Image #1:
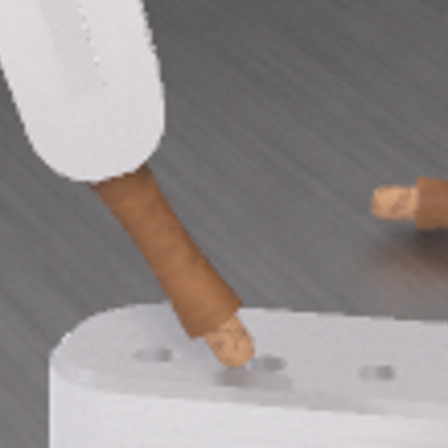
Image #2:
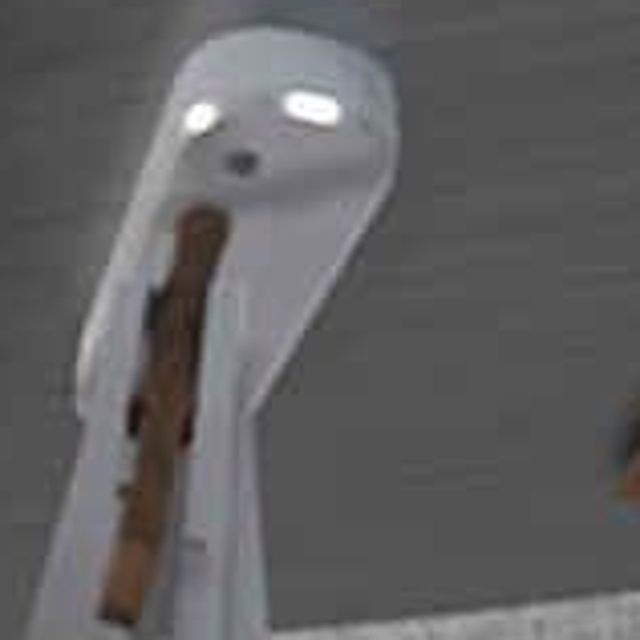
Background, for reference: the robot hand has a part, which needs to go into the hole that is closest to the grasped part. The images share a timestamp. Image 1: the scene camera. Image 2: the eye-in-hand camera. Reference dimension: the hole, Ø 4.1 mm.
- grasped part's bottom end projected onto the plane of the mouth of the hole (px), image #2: [205, 209]
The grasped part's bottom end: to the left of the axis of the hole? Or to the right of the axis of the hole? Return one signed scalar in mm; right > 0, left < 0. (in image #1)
-2
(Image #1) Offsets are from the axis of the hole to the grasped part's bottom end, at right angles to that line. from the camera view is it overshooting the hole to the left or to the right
to the left
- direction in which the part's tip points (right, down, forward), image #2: [0.00, -0.36, 0.93]
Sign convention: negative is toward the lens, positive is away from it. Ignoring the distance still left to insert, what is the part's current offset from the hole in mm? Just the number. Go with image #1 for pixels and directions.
-1
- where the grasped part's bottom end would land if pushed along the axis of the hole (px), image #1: [242, 368]
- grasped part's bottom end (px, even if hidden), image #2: [205, 215]
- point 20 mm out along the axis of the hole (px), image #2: [206, 384]
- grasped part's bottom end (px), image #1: [242, 360]
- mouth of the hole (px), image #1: [265, 363]
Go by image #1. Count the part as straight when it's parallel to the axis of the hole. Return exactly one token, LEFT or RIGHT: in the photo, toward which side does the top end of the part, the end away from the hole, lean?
LEFT
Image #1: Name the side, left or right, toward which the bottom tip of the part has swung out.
right
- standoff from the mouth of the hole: 1 mm
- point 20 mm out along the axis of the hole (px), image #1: [264, 150]
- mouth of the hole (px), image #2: [217, 221]
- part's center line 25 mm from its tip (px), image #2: [183, 318]
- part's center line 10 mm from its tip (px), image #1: [182, 270]
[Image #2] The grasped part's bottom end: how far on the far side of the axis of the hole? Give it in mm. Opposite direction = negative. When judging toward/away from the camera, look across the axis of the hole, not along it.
-2
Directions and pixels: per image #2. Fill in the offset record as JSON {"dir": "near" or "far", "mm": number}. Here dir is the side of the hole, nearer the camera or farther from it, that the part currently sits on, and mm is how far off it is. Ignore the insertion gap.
{"dir": "near", "mm": 2}
